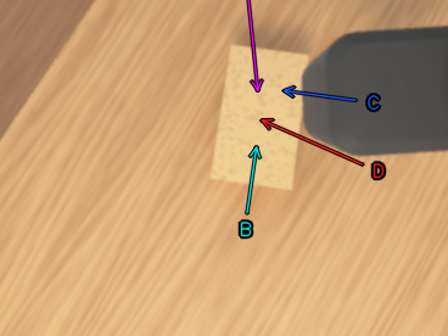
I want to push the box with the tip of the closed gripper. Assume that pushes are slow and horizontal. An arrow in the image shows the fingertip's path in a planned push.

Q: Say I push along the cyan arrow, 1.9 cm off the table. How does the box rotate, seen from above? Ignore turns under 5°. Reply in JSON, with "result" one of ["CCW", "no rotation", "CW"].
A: {"result": "no rotation"}
